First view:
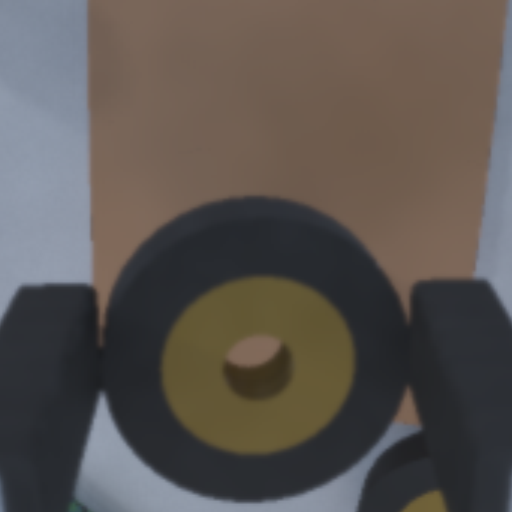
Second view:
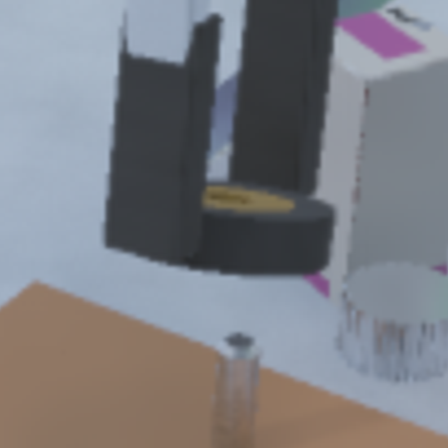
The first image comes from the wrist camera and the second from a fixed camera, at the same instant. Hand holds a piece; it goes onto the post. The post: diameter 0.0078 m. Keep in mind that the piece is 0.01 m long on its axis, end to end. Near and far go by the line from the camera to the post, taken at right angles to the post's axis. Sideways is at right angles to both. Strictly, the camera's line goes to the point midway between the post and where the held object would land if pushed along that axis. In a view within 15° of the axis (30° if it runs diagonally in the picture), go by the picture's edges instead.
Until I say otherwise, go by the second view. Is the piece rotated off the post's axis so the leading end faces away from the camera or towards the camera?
towards
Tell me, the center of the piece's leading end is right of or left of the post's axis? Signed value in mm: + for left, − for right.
+4
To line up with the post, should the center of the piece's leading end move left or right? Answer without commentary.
right
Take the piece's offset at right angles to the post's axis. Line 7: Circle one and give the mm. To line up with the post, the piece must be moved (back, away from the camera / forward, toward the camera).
Forward, toward the camera, 2 mm
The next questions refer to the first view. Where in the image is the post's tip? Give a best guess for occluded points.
[277, 310]
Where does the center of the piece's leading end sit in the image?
[249, 336]
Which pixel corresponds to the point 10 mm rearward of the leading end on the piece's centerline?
[258, 367]
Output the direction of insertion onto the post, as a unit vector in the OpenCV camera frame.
[0.23, -0.40, 0.89]
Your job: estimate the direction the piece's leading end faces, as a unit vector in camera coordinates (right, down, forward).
[-0.12, -0.30, 0.95]
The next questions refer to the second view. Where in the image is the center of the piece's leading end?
[221, 255]
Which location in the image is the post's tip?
[239, 341]
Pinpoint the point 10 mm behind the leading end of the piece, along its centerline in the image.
[228, 199]
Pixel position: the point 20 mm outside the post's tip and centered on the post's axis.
[247, 245]
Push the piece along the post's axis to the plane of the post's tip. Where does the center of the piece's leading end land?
[216, 333]
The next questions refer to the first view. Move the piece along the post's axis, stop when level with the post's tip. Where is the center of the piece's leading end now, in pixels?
[276, 281]
